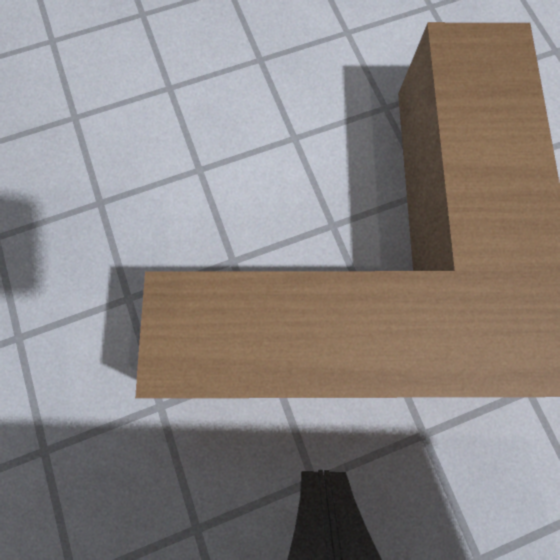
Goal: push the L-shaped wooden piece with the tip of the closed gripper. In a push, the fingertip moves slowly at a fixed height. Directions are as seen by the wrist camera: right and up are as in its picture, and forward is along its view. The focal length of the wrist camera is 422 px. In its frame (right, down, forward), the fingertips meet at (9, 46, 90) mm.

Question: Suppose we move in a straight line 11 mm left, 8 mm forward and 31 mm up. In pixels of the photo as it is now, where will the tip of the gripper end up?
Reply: (271, 342)

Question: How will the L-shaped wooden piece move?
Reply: It slides, and turns clockwise by about 15° (seen from above).

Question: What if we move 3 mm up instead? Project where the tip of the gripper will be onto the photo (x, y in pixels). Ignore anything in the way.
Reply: (321, 480)

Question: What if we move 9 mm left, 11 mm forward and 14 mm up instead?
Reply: (278, 416)
